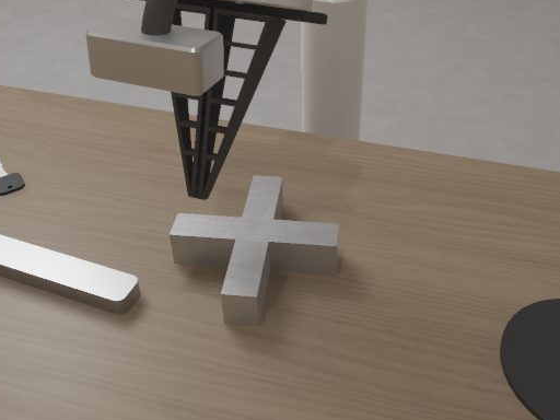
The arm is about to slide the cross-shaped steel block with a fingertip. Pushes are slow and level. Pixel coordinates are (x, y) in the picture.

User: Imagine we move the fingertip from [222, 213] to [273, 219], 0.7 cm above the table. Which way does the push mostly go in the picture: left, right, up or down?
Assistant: right

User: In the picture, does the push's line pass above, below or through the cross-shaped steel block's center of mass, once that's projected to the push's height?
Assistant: Above it

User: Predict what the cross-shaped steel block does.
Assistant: It slides, and turns clockwise by about 25° (seen from above).
